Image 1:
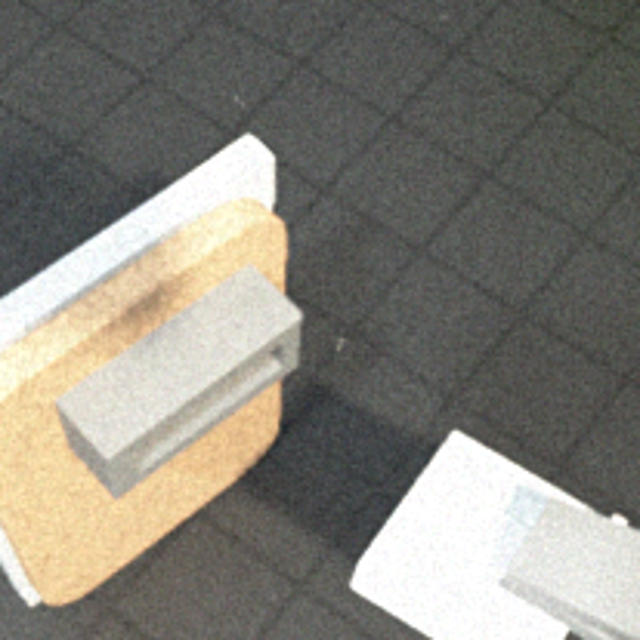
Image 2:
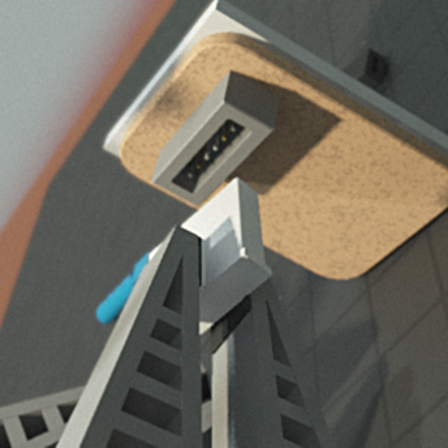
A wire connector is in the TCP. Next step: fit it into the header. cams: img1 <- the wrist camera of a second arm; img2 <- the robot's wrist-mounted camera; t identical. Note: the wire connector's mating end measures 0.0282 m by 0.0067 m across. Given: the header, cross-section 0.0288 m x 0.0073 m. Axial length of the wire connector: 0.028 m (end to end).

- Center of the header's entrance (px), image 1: (209, 409)
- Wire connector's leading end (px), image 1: (403, 506)
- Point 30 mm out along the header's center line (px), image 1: (345, 552)
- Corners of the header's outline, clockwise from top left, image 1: (129, 455), (283, 342), (282, 367), (134, 476)
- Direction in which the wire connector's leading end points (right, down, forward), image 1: [-0.84, -0.51, 0.18]
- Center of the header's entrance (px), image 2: (210, 157)
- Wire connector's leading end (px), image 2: (203, 224)
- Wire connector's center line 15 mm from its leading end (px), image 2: (203, 268)
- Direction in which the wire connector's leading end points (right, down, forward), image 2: [-0.03, -0.43, 0.90]
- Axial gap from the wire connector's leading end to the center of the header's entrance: 30.7 mm
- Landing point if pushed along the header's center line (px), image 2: (223, 129)
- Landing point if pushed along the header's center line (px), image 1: (261, 362)
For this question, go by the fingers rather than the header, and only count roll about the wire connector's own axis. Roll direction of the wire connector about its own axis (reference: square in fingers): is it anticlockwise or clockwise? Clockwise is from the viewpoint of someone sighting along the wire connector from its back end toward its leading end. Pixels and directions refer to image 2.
Clockwise
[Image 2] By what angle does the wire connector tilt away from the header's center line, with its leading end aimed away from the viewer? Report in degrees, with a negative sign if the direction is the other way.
14
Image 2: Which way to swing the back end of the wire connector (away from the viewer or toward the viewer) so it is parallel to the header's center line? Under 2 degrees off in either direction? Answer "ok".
Away
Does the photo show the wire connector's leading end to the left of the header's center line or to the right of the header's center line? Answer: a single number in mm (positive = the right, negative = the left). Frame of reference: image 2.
1.8
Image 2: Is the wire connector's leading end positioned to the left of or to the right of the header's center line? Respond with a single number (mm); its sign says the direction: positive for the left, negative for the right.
-1.8
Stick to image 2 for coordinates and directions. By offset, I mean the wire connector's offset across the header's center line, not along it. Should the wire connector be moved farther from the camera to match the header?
Yes
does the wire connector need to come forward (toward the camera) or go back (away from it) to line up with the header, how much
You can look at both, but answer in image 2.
back, 10.4 mm
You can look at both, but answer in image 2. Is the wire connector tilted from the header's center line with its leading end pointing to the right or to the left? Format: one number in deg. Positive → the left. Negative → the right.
7
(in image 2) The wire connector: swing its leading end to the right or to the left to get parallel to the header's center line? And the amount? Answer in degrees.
7 degrees right
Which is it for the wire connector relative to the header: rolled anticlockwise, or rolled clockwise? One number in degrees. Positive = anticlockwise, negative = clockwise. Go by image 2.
-11
